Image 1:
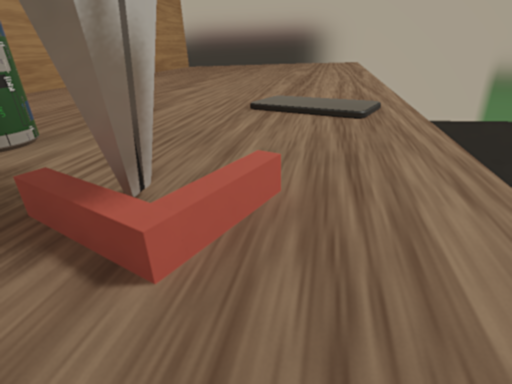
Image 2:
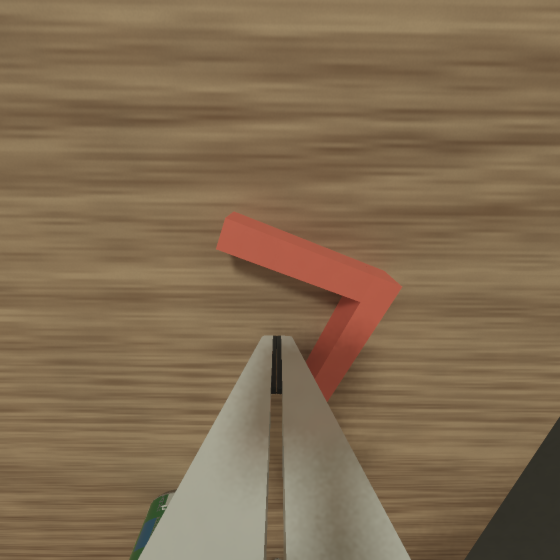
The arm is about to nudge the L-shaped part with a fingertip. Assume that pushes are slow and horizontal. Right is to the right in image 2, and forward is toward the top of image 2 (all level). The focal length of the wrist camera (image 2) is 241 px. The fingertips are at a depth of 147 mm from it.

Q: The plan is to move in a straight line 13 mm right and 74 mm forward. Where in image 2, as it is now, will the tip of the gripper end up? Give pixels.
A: (303, 213)

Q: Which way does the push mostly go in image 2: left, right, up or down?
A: up

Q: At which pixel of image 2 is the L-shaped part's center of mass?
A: (321, 310)

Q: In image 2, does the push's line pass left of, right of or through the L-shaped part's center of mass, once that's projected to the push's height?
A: Left of it

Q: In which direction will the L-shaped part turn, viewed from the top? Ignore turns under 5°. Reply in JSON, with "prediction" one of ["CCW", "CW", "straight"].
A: {"prediction": "CW"}
